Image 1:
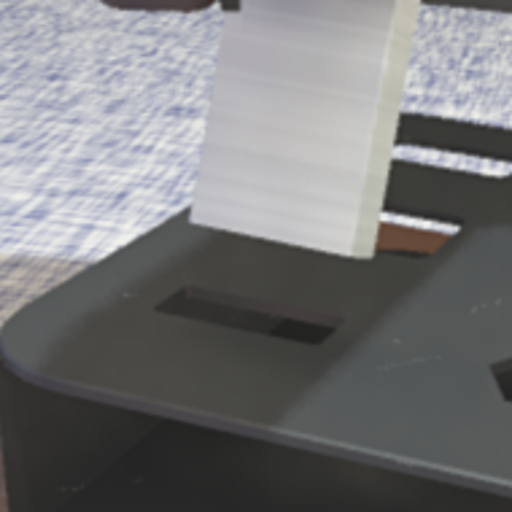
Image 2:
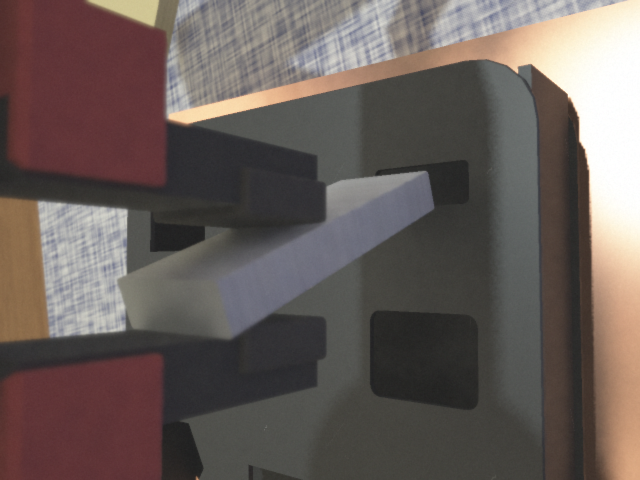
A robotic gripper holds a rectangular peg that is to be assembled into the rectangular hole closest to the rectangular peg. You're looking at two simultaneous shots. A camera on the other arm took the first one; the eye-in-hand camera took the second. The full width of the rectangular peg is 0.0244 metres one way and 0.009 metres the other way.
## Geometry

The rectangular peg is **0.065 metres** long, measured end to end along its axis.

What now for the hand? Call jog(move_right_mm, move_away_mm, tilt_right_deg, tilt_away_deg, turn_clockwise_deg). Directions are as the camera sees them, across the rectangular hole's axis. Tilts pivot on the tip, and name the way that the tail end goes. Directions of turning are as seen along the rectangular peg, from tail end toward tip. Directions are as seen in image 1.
jog(-4.3, -1.2, -10, -19, 0)

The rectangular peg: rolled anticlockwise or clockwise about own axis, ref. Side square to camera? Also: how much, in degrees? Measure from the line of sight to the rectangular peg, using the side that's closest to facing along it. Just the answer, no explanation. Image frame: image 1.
23.6 degrees clockwise
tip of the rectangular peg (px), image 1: (281, 239)
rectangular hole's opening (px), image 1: (250, 314)
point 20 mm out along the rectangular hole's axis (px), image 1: (249, 179)
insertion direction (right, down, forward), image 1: [-0.09, 0.89, 0.46]
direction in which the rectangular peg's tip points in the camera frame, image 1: [-0.20, 0.97, 0.12]
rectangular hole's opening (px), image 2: (419, 185)
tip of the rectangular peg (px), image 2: (384, 194)
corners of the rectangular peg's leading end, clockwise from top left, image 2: (338, 180), (427, 170), (434, 209), (346, 215)
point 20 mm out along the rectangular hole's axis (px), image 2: (375, 175)
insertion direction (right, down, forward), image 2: [0.61, 0.04, 0.79]
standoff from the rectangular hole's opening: 10.9 mm
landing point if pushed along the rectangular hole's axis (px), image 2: (407, 198)
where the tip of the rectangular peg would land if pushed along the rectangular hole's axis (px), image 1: (281, 311)

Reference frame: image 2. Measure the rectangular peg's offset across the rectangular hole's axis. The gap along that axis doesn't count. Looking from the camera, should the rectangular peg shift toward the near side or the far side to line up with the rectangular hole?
Near side

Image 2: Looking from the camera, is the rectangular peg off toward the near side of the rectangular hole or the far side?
Far side

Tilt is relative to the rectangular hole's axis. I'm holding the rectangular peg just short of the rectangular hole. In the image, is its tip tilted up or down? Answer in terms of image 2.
Up

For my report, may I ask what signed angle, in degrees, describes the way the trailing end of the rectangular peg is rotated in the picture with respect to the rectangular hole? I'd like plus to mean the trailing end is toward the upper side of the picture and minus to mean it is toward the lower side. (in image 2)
-20.4°
